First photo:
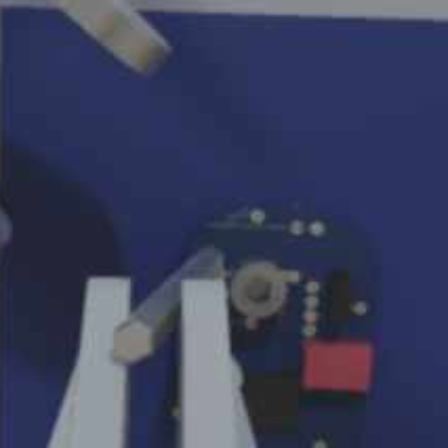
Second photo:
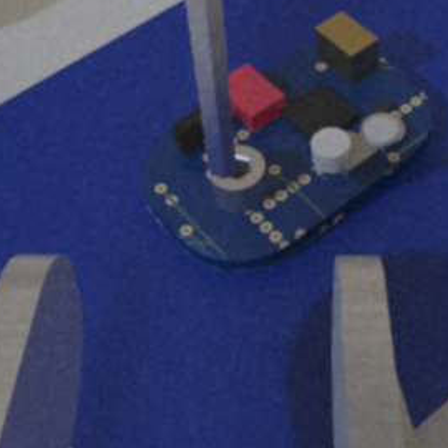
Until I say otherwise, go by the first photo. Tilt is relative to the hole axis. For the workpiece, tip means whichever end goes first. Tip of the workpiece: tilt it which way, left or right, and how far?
9° to the left
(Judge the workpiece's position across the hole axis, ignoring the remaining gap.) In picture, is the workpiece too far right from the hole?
No
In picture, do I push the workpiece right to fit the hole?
Yes
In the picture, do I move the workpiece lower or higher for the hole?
Move it lower in the picture.
